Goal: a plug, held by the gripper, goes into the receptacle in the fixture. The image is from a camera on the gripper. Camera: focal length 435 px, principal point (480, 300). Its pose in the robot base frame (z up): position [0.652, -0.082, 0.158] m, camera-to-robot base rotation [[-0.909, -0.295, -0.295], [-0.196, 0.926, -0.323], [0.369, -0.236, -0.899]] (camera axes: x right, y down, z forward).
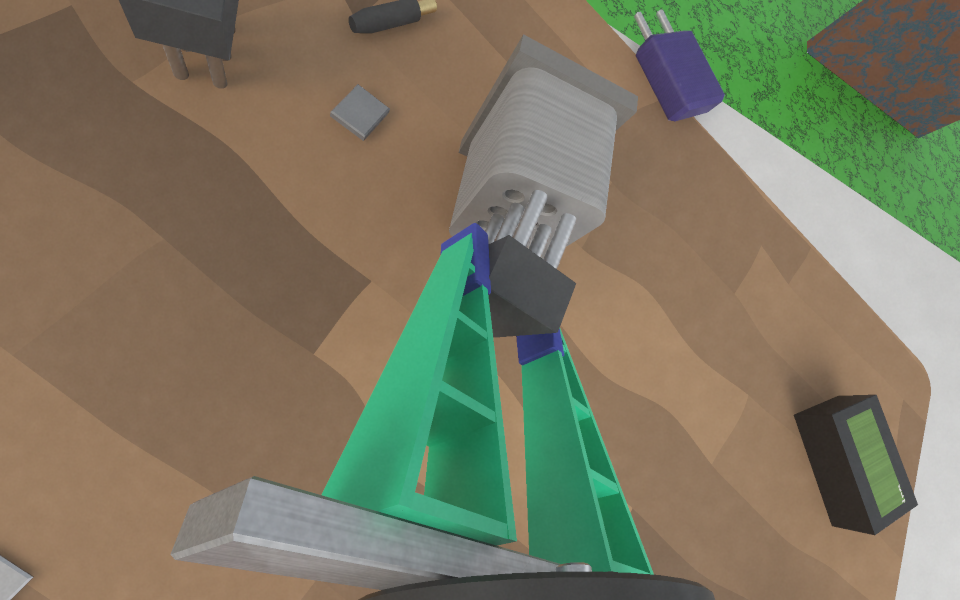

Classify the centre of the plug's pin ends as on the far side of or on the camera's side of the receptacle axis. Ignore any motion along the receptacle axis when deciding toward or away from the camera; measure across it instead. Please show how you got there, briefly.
Leading end at (531, 218), receptacle at (513, 218)
Gap along the axis ≈ 3.8 mm
Pushed straight in, it lands at (533, 208)
Its miss has a component of 13.6 px towards the camera
Scale that way ≈ 1.56 px/mm
Offset = 13.6 / 1.56 = 8.7 mm
Answer: Camera's side
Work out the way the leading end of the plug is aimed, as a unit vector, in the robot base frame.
[-0.20, -0.98, 0.05]
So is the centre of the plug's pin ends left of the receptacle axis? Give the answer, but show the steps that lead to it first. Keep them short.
Leading end at (531, 218), receptacle at (513, 218)
Gap along the axis ≈ 3.8 mm
Pushed straight in, it lands at (533, 208)
Its miss has a component of 17.8 px right
Scale that way ≈ 2.96 px/mm
Offset = 17.8 / 2.96 = 6.0 mm
Answer: No
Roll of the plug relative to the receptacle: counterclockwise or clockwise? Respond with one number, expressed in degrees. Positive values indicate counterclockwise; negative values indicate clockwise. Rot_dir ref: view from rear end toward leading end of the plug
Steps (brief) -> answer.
Across its leading end, its midline runs from (513, 204) to (548, 231)
Matched to the receptacle, that would run from (512, 205) to (550, 230)
So it's rolled about 8° clockwise
Answer: -8
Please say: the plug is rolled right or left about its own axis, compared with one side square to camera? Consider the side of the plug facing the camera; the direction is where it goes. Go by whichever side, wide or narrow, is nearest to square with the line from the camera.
Right
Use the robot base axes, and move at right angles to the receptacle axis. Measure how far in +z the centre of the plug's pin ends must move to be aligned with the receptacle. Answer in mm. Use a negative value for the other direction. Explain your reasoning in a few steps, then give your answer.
Move right ≈ -6.0 mm, along [-0.93, 0.00, 0.37]
Move away from the camera ≈ 8.8 mm, along [-0.37, 0.00, -0.93]
z: -6.0 × 0.37 + 8.8 × -0.93 = -10.4 mm
Answer: -10.4
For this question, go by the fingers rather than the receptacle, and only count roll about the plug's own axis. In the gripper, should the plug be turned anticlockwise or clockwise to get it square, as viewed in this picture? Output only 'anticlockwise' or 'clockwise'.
clockwise
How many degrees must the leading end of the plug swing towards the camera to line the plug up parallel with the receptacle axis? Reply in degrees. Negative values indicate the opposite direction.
1
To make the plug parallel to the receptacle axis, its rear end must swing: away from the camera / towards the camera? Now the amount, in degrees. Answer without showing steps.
1 deg away
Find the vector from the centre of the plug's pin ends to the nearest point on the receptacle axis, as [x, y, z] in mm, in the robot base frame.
[2.3, 0.0, -10.4]
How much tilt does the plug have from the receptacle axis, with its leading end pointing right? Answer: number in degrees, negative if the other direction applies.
12
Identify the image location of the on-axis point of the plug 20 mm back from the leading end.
(508, 269)
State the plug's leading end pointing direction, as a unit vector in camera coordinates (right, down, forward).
[0.39, -0.86, 0.33]
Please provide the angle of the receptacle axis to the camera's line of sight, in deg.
60
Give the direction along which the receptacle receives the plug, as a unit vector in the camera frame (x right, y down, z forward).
[0.20, -0.93, 0.32]
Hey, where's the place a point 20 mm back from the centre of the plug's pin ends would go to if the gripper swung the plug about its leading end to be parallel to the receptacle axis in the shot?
(521, 273)
